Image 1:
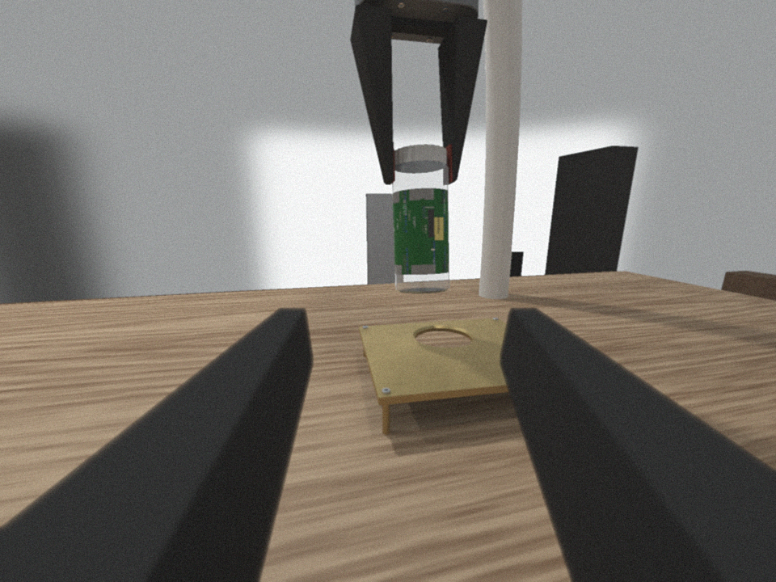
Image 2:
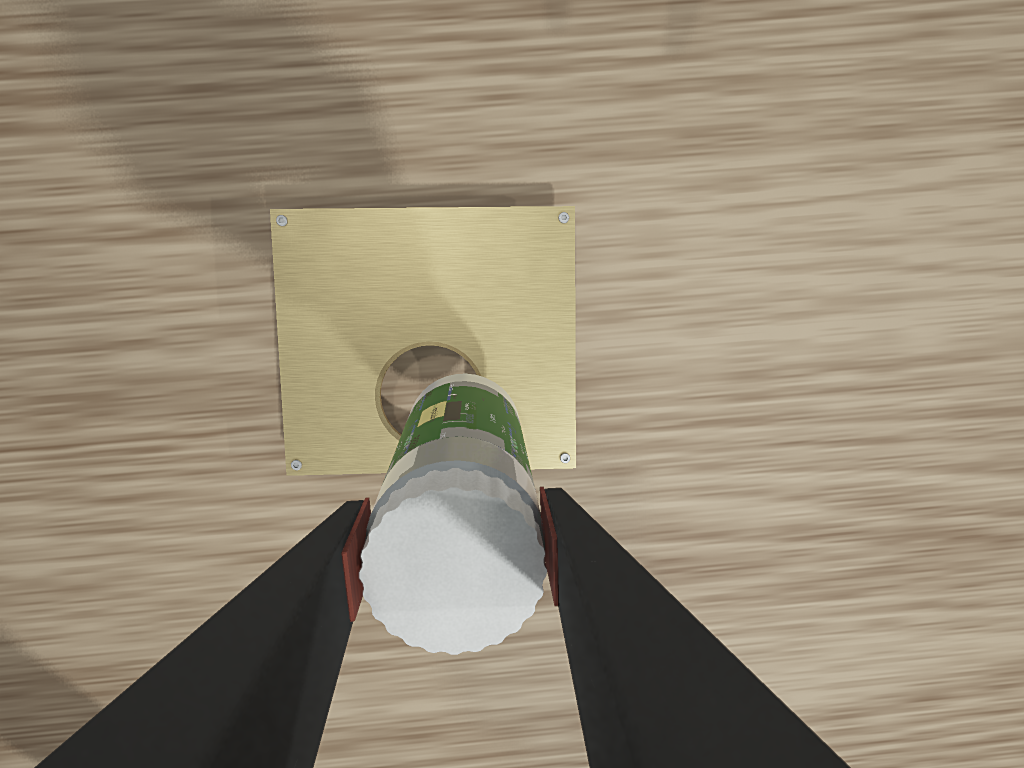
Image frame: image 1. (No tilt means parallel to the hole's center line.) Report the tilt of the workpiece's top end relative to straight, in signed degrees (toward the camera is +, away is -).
-7°

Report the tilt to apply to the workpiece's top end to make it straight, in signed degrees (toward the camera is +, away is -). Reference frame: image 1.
+7°

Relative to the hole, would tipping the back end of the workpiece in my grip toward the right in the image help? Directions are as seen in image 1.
Yes

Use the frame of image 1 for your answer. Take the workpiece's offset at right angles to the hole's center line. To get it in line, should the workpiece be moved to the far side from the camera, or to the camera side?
To the camera side, 2 mm.

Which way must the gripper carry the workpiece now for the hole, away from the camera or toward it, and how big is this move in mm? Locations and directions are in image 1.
Toward the camera, 2 mm.

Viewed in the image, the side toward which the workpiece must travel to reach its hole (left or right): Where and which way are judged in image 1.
Right

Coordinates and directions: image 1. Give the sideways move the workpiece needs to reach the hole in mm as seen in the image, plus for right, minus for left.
+20 mm
